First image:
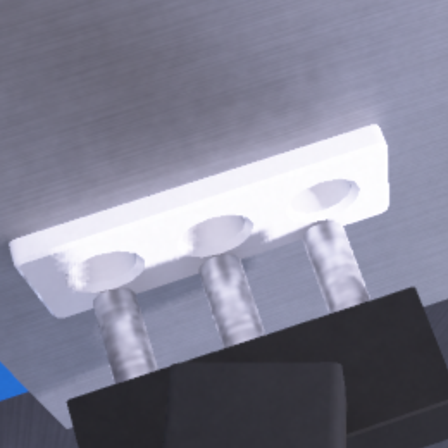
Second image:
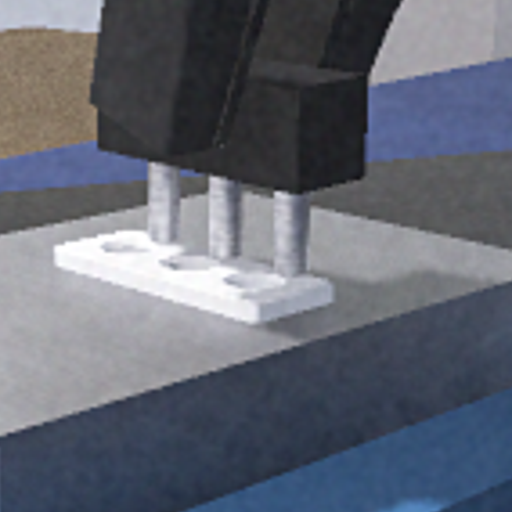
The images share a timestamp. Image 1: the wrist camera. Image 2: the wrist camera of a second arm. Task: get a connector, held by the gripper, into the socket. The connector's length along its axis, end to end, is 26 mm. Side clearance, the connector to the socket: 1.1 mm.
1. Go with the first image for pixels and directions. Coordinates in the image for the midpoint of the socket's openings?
(215,236)
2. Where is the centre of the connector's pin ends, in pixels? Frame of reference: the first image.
(219,265)
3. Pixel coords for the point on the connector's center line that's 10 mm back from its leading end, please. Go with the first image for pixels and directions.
(245,344)
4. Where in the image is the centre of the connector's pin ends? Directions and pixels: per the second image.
(225,253)
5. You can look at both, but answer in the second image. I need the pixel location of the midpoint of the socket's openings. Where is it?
(188,263)
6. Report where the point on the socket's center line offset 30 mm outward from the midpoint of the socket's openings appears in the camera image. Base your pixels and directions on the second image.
(191,35)
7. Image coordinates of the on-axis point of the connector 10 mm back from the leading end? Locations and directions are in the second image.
(225,181)
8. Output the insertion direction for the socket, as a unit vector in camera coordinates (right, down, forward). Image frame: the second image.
[-0.01, 0.95, 0.30]
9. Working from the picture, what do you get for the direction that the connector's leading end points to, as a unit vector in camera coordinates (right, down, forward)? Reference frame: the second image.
[0.00, 0.94, 0.33]
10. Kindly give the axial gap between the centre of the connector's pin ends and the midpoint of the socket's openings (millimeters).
0
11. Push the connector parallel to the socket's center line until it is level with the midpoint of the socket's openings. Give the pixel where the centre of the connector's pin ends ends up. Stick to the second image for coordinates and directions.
(225,256)
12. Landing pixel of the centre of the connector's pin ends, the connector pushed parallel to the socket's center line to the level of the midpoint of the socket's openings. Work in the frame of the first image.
(218,263)
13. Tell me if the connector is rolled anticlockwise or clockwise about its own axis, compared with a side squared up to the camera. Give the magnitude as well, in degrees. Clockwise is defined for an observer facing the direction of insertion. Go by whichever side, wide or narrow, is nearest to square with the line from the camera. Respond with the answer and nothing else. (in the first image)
1° anticlockwise
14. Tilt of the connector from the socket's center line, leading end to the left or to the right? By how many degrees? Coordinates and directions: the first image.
1° right
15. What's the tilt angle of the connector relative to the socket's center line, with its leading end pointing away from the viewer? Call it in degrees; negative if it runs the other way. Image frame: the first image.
1
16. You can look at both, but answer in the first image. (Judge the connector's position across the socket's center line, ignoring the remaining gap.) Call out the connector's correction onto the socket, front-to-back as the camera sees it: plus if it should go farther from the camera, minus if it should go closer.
-6 mm
